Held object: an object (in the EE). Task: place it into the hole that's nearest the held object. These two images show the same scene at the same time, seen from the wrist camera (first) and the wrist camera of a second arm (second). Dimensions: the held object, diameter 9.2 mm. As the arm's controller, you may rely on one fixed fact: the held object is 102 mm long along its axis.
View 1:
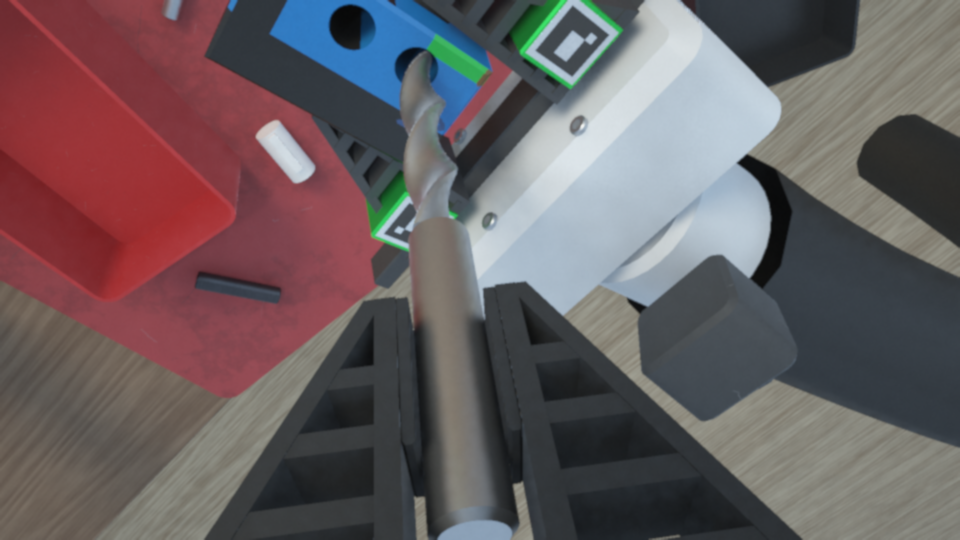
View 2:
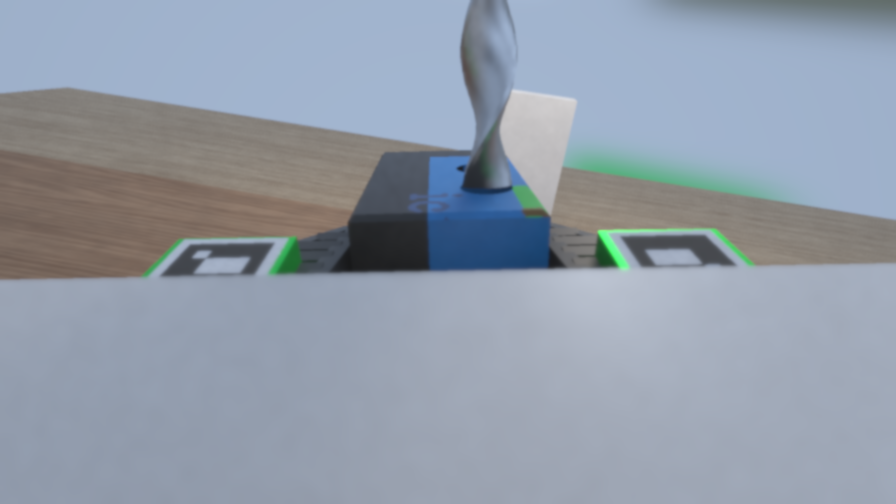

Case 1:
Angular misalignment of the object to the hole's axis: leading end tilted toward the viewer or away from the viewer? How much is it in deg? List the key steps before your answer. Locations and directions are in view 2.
If it were straight, the object would be seen about 75° from end-on
It's seen about 75° from end-on
Its tail end leans 75 - 75 = 0°
=> 0°

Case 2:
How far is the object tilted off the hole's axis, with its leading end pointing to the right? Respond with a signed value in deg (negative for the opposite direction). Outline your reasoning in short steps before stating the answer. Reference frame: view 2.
Leading end at (487, 185)
20 mm back along its center line: (488, 63)
If it were straight, that would be at (488, 63)
The difference has a component of 0.0 px to the right
At about 6.28 px/mm, that's 0.0 / 6.28 = 0.0 mm
Its tail end leans asin(0.0 / 20) = 0° that way
=> 0

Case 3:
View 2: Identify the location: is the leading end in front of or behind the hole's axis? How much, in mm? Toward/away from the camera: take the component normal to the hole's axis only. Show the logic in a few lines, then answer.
View 2: leading end at (487, 185), hole at (486, 187)
View 1: leading end at (418, 70), hole at (416, 68)
Let g be the gap along the axis, d the offset away from view 2's camera, and s the offset to the right in view 2
s ≈ 0.1 mm
In view 2 it looks 0.3 mm out along the axis: 0.97 g + 0.26 d = 0.3
In view 1 it looks 0.5 mm out along the axis: 0.42 g - 0.65 d - 0.63 s = 0.5
Solving: g = 0.5 mm, d = -0.6 mm
=> in front, 0.6 mm
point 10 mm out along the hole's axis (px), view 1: (418, 90)
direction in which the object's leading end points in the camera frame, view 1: [-0.12, -0.67, 0.73]
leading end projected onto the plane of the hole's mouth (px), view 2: (487, 188)
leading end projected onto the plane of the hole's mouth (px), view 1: (418, 69)
